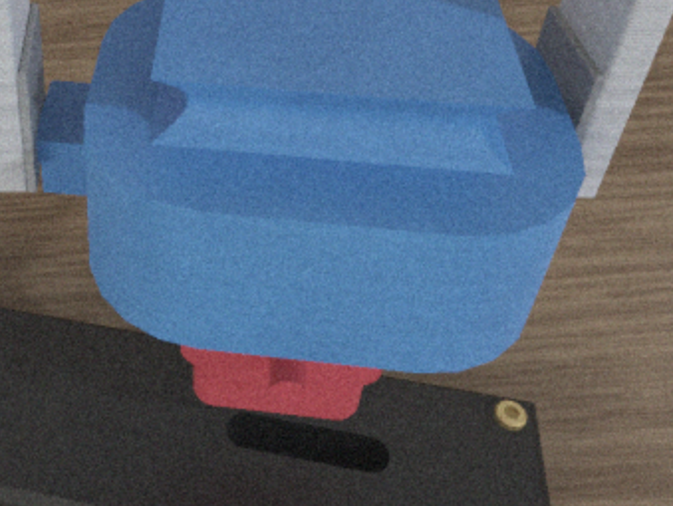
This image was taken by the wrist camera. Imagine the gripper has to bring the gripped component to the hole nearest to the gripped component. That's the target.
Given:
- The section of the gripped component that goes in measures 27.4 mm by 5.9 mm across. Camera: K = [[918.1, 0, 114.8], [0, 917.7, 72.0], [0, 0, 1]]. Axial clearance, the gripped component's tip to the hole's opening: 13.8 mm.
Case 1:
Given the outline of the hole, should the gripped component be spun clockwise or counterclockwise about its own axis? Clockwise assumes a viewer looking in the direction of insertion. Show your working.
Across its tip, its midline runs from (197, 388) to (351, 406)
Matched to the hole, that would run from (198, 383) to (351, 412)
So it's rolled about 5° counterclockwise
Final answer: clockwise
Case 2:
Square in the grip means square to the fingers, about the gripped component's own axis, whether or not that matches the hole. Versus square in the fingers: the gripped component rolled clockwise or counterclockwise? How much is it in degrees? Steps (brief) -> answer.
Across its tip, its midline runs from (197, 388) to (351, 406)
Square in the fingers, that would run from (197, 396) to (350, 398)
So it's rolled about 7° clockwise
Final answer: clockwise, 7°
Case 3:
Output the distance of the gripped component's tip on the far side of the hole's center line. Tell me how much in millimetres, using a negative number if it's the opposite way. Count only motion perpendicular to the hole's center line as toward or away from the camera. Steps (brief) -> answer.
Tip at (273, 397), hole at (306, 441)
Gap along the axis ≈ 13.8 mm
Pushed straight in, it lands at (266, 442)
Its miss has a component of 11.5 px closer to the camera
Scale that way ≈ 5.06 px/mm
Offset = 11.5 / 5.06 = 2.3 mm
Final answer: -2.3
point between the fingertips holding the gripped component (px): (284, 155)
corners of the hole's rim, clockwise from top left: (230, 409), (387, 439), (388, 476), (225, 444)
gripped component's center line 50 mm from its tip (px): (308, 183)
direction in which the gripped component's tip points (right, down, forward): [0.01, 0.80, 0.60]
